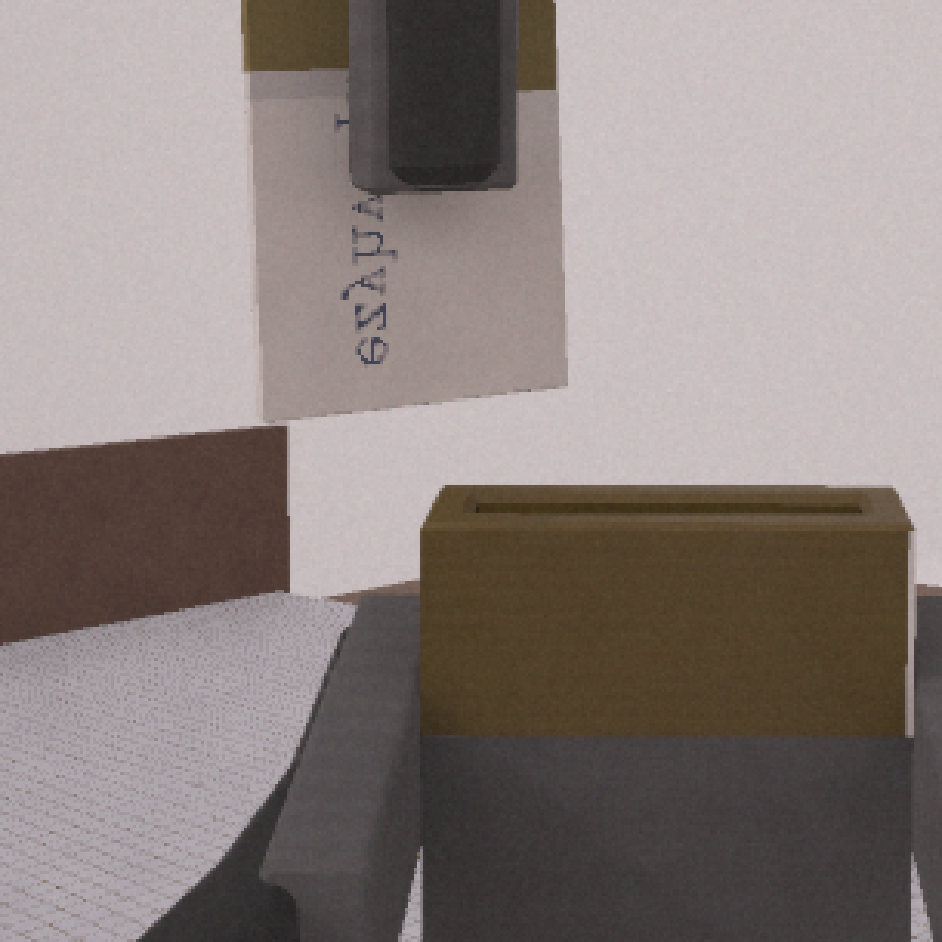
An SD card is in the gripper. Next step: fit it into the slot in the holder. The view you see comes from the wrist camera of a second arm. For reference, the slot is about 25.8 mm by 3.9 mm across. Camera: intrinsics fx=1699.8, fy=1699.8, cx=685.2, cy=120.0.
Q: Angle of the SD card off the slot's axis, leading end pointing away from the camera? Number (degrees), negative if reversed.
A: -2
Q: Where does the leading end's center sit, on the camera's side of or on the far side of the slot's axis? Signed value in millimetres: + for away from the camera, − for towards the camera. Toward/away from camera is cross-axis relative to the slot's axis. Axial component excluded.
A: 18.2
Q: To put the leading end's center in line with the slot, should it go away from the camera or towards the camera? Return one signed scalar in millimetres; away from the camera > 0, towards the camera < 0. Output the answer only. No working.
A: -18.2
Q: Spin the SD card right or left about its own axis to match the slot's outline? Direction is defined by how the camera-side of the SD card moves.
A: Left
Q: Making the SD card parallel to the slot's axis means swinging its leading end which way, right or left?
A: Left
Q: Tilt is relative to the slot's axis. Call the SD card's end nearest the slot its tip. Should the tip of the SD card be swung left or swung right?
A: It should be swung left.
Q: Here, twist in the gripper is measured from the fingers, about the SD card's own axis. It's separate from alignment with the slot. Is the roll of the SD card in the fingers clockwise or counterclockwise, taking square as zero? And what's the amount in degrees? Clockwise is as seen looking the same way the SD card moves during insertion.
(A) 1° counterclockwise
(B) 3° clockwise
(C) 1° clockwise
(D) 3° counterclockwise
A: D
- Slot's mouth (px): x=668, y=503
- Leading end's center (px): x=418, y=403
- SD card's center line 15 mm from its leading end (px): x=410, y=206
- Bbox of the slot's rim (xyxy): [471, 494, 865, 512]
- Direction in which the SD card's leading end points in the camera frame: [0.03, 1.00, 0.02]
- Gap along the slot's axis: 2.9 mm
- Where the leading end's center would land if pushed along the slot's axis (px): x=418, y=440
